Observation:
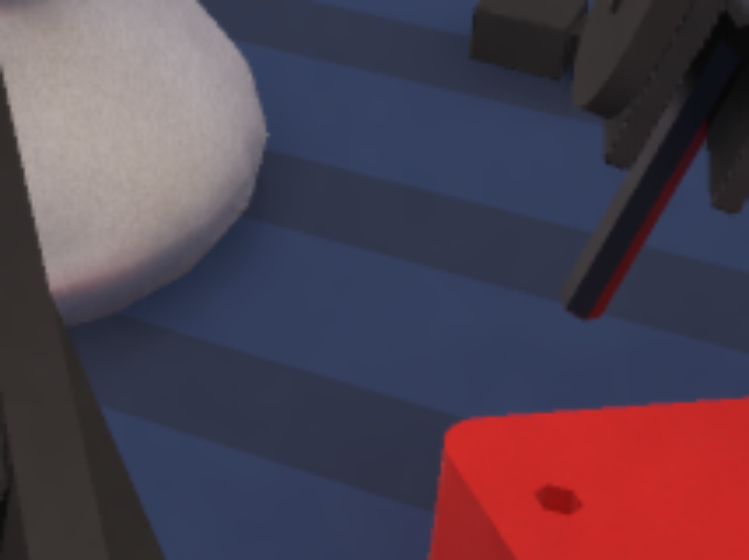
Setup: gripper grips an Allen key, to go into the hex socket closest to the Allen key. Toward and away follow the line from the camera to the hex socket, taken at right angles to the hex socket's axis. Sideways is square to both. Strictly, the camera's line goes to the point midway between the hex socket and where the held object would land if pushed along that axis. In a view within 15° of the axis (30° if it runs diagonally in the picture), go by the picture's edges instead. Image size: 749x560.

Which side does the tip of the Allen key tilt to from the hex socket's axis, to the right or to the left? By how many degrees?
Left, 16°

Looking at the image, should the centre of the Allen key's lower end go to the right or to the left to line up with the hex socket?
Right

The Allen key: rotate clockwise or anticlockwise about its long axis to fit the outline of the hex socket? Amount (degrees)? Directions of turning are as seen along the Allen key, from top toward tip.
Unclear from this view: somewhere between 16° clockwise and 16° anticlockwise. A closer look or another angle would help.

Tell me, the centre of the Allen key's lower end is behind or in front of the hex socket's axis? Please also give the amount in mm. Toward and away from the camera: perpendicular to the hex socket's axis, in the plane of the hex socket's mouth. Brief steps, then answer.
Tip at (578, 307), hex socket at (558, 499)
Gap along the axis ≈ 17.8 mm
Pushed straight in, it lands at (551, 479)
Its miss has a component of 18.2 px away from the viewer
Scale that way ≈ 6.91 px/mm
Offset = 18.2 / 6.91 = 2.6 mm
Final answer: Behind, 2.6 mm
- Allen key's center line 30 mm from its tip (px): (740, 29)
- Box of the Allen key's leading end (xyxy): [557, 292, 598, 322]
